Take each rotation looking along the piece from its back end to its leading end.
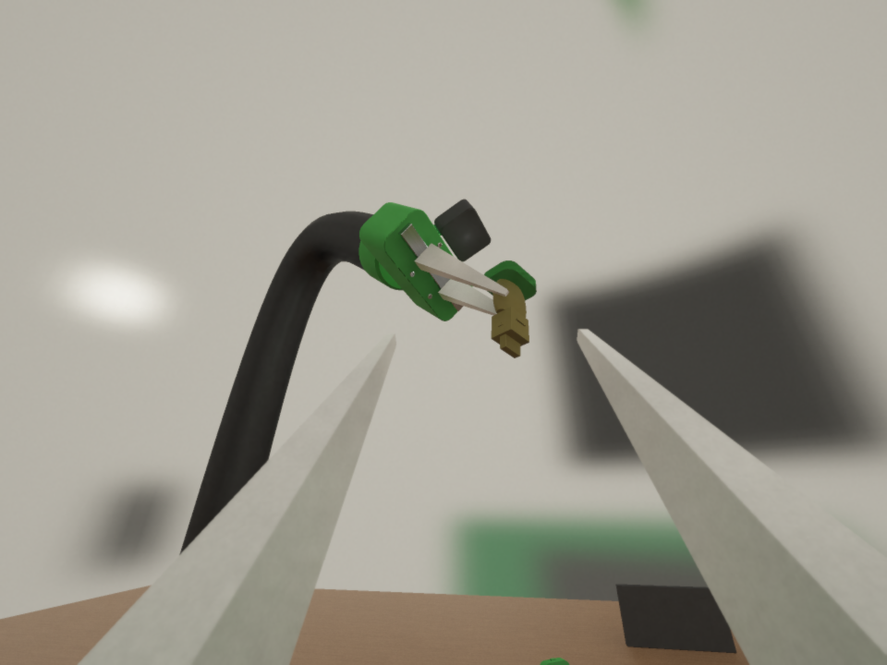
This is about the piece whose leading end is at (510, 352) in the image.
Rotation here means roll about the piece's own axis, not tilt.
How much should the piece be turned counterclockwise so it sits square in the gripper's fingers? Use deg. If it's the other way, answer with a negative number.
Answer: +19

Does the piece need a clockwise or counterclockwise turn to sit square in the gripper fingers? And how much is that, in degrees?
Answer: Counterclockwise, 19 degrees
